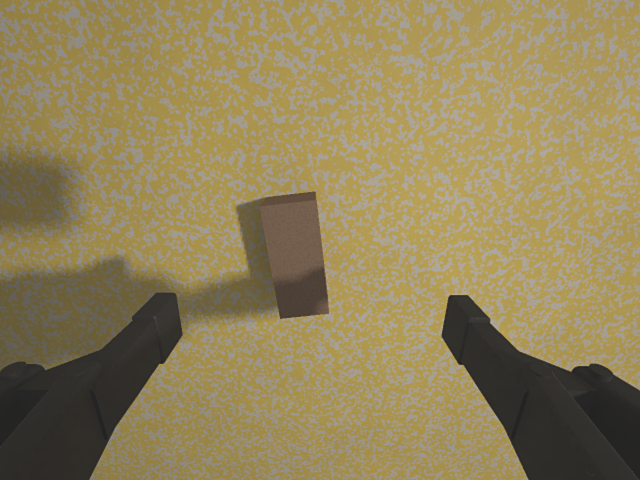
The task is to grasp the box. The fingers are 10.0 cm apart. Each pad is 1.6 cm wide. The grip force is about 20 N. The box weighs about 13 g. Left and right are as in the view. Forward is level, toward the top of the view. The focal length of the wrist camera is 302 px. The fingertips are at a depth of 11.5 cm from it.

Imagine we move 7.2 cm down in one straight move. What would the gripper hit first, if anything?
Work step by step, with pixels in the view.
Path of the gripper's tip: (313, 315) to (314, 247)
Height above the table: 8.5 cm to 1.2 cm
Nothing is in the way.
Answer: Nothing

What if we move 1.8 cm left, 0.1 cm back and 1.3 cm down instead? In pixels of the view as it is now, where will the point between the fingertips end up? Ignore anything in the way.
(269, 299)

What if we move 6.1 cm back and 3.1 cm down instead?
(314, 378)
